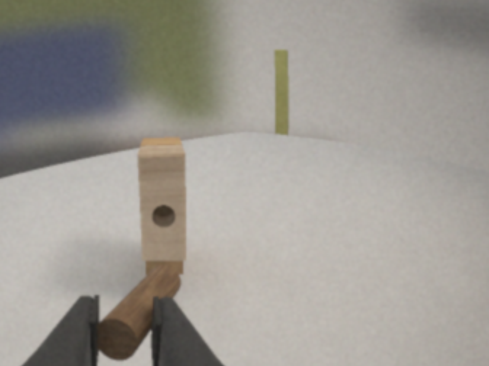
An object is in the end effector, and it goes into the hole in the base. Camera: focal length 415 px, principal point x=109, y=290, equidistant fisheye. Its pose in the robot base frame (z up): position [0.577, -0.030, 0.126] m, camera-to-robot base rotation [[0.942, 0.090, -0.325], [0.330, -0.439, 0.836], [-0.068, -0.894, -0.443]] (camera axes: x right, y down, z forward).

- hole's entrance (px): x=163, y=216
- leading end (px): x=164, y=281
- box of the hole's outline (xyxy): [151, 205, 175, 227]
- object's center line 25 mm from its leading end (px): x=145, y=304
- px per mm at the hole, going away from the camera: 1.6
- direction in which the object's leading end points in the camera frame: [0.38, -0.33, 0.86]
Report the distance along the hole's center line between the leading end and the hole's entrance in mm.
Unclear at this size: probably 81 to 107 mm. A closer look would help.
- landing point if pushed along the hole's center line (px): x=164, y=217
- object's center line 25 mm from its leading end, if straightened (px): x=164, y=312
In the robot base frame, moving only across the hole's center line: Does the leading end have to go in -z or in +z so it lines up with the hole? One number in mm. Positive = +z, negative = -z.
0.8
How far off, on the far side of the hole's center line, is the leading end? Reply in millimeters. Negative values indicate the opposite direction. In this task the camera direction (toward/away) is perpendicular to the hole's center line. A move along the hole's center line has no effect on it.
0.8
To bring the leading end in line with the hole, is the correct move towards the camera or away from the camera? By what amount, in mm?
0.8 mm towards
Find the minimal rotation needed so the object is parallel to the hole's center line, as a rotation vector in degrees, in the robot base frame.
[6, 1, 15]
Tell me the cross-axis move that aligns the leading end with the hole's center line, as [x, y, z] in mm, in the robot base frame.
[-0.4, -0.1, 0.8]
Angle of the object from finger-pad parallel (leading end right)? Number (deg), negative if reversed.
19.7
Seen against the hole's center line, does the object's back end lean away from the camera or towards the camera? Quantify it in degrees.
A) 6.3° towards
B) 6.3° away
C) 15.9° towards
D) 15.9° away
A
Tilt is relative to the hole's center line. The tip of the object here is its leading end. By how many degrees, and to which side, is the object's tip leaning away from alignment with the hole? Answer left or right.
15.0 degrees, right
